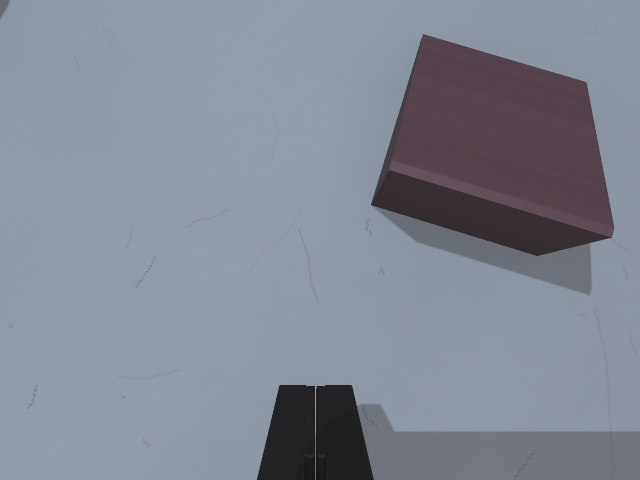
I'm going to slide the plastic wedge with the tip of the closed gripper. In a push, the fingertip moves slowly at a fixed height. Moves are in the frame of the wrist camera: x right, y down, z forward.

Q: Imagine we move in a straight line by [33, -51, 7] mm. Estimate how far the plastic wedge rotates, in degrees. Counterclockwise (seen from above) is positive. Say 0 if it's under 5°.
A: 0

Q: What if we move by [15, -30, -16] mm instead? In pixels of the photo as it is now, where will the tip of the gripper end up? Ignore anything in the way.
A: [400, 295]
